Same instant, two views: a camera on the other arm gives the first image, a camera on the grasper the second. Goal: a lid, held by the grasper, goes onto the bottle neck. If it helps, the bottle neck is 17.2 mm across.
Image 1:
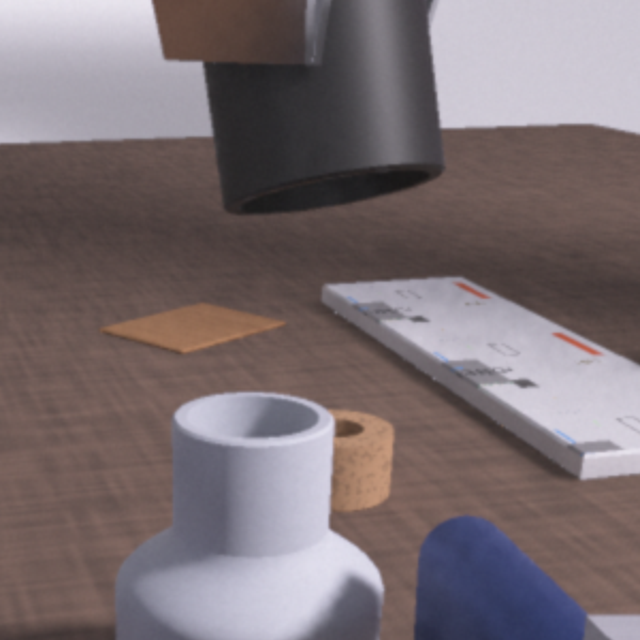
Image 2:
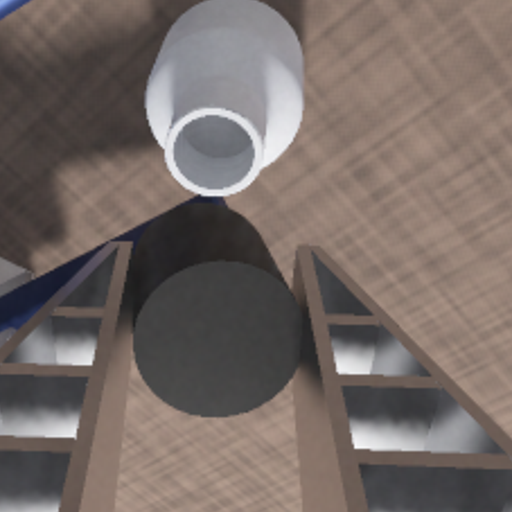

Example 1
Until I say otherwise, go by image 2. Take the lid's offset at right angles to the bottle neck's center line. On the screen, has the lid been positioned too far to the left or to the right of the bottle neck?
It has been positioned too far to the right.

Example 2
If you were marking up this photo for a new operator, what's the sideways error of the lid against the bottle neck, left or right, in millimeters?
Right, 1.4 mm

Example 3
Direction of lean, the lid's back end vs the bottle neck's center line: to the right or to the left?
Right

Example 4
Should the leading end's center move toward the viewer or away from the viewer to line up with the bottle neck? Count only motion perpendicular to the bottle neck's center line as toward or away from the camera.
Toward

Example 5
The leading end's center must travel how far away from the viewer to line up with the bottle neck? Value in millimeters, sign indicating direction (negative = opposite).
-7.6

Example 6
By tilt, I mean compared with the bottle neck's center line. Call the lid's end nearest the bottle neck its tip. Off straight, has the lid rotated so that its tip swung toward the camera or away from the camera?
Away from the camera

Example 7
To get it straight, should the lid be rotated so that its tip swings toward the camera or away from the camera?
Toward the camera
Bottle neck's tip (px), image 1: (252, 416)
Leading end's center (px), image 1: (333, 192)
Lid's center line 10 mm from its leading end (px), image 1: (319, 83)
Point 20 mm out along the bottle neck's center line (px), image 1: (257, 222)
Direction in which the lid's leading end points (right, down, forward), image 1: [0.15, 0.97, 0.16]
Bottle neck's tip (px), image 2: (213, 153)
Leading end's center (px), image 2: (200, 269)
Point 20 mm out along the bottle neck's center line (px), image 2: (201, 214)
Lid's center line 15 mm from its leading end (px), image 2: (209, 306)
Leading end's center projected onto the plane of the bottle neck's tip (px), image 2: (214, 193)
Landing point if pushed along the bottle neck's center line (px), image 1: (321, 426)

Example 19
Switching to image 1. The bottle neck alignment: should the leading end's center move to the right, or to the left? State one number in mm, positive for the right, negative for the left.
-7.2

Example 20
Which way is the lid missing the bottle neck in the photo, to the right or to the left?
It's missing it to the right.

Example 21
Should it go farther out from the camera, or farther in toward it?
Farther out from the camera, 2.9 mm.

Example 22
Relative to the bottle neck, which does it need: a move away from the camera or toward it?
away
